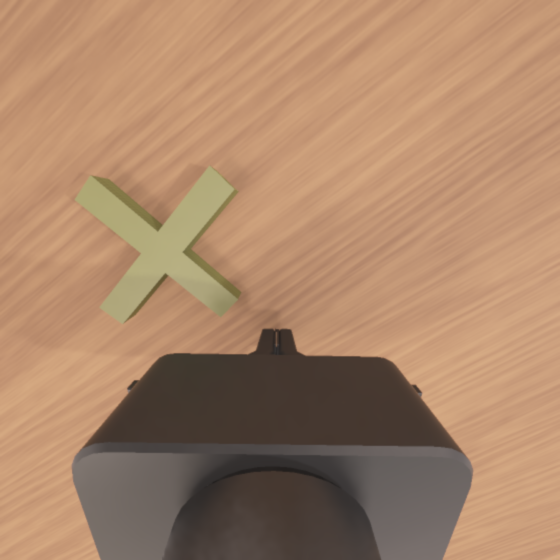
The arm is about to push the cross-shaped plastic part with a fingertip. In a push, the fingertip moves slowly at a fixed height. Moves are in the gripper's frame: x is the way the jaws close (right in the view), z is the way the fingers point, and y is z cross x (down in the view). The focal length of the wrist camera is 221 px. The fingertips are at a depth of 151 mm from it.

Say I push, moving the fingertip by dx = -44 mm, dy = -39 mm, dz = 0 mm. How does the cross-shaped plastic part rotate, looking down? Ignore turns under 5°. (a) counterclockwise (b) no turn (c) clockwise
b

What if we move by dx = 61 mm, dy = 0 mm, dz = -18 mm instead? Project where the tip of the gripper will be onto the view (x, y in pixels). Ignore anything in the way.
(377, 360)
